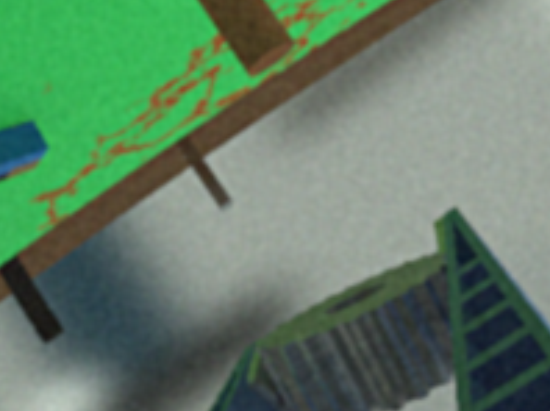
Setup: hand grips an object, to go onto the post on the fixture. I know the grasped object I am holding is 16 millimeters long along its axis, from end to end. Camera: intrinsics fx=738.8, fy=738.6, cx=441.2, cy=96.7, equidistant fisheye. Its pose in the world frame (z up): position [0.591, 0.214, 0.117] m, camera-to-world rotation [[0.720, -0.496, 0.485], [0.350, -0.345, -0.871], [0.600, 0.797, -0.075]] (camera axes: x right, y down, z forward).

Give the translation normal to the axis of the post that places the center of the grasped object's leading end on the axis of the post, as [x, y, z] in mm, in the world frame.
[13.3, 2.8, 0.0]
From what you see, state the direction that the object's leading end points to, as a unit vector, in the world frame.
[0.16, 0.11, -0.98]
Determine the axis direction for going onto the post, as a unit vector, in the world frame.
[0.00, 0.00, -1.00]
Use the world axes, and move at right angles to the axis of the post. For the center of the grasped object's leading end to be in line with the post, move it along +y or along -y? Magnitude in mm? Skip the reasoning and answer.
+y, 2.8 mm
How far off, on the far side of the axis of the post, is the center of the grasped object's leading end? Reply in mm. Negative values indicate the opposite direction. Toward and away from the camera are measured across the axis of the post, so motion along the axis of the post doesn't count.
-1.3
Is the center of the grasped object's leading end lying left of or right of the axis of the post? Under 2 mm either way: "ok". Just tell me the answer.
left
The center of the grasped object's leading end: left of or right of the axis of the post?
left
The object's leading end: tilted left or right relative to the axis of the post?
right
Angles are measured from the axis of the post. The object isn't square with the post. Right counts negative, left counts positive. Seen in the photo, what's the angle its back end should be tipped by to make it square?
-10.8°
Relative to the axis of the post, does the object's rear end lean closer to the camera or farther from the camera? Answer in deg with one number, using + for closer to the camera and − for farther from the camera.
-3.4
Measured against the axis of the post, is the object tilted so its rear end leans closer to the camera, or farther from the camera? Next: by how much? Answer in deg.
farther, 3.4°
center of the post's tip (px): (271, 58)
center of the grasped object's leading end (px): (355, 298)
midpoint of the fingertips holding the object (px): (369, 308)
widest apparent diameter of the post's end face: 57 px
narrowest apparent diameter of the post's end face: 14 px
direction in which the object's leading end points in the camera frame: [-0.43, -0.90, 0.06]
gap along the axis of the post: 45.2 mm
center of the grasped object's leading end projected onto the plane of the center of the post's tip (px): (212, 99)
